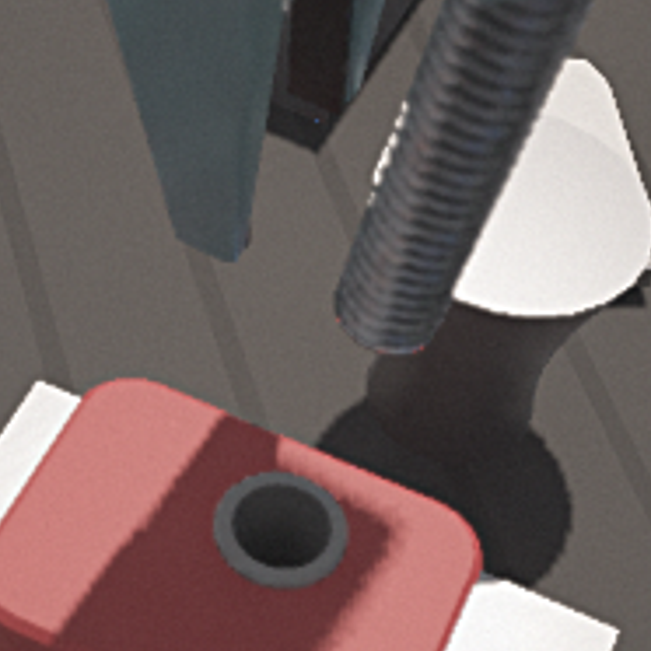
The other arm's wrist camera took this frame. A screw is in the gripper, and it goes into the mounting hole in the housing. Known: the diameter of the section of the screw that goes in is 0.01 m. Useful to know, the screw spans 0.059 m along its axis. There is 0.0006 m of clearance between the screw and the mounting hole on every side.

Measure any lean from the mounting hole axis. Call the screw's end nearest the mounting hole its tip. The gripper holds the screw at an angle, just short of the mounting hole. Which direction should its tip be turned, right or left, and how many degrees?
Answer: Right, 5.2 degrees
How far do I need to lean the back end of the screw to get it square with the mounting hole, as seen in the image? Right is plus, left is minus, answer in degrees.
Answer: -5.2°
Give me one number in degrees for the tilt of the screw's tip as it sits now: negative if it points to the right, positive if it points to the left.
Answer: +5.2°
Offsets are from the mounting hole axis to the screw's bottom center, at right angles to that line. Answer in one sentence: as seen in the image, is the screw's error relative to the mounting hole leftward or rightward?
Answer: Its error is rightward.
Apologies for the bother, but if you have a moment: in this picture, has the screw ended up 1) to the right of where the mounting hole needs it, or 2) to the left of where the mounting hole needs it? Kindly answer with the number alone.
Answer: 1
